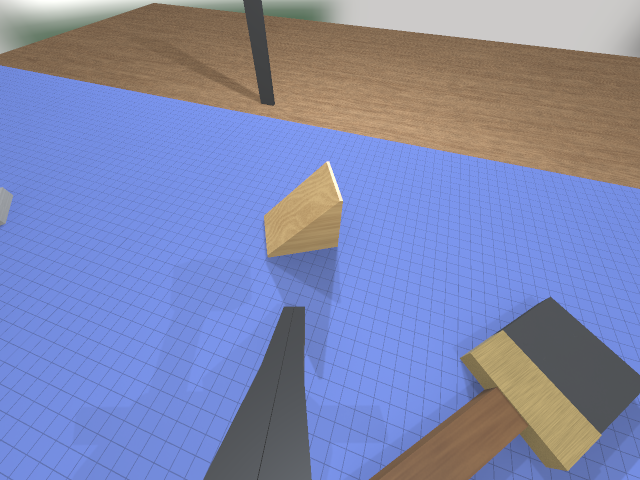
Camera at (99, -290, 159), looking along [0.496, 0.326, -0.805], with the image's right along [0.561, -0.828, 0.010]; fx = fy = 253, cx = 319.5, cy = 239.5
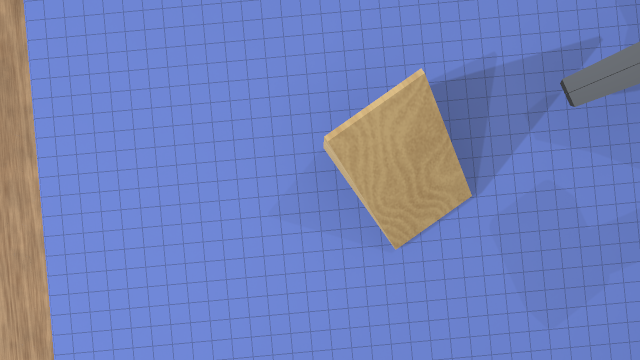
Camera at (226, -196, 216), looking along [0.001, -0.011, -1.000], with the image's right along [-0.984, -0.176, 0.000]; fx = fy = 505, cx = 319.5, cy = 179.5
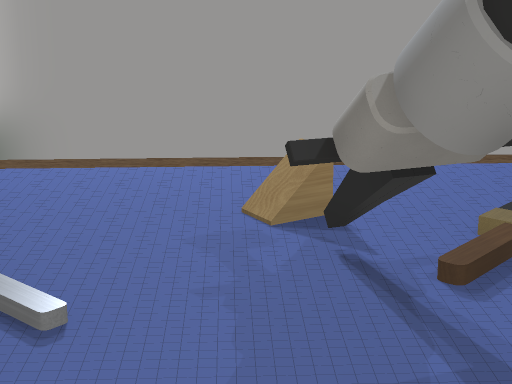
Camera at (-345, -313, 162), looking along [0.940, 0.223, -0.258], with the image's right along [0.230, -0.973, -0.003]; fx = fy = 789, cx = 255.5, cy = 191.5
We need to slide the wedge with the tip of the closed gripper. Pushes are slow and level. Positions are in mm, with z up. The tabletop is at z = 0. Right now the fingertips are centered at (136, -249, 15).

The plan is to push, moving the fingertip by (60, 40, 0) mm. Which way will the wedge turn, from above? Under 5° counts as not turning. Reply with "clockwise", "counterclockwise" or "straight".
clockwise
